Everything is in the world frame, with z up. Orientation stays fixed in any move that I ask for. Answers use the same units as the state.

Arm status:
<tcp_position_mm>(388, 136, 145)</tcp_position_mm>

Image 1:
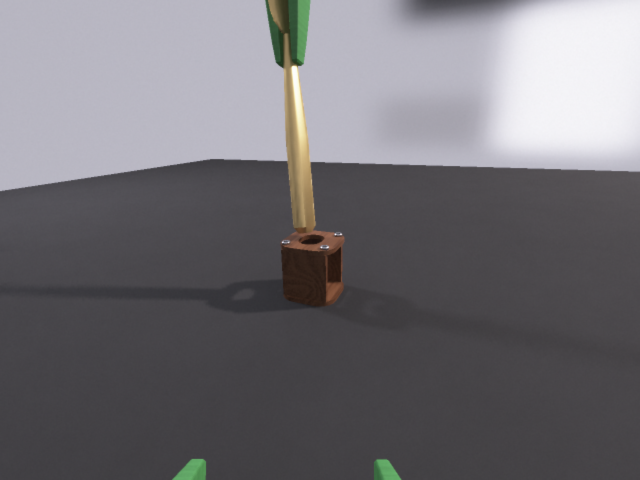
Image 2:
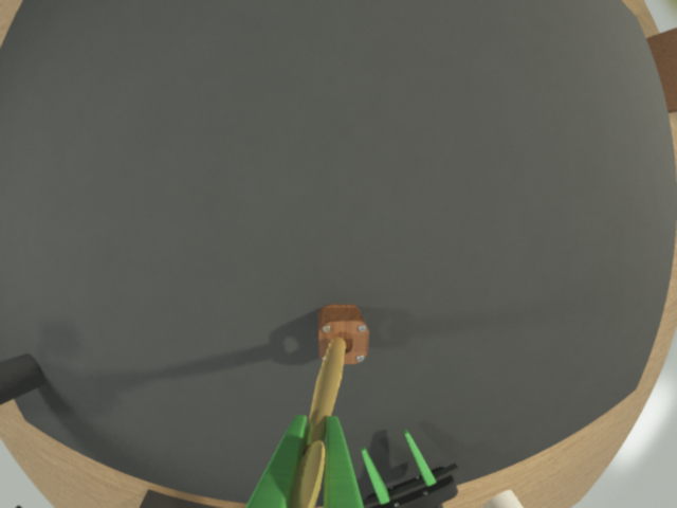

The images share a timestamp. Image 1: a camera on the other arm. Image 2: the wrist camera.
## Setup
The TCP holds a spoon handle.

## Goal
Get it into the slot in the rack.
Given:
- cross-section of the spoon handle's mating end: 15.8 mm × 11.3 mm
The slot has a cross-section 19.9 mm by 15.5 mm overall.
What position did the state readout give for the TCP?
(388, 136, 145)
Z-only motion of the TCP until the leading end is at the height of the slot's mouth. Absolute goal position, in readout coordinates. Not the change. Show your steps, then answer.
Now at (388, 136, 145)
Move by (0, 0, -4)
x: 388 + 0 = 388
y: 136 + 0 = 136
z: 145 - 4 = 141
=> (388, 136, 141)
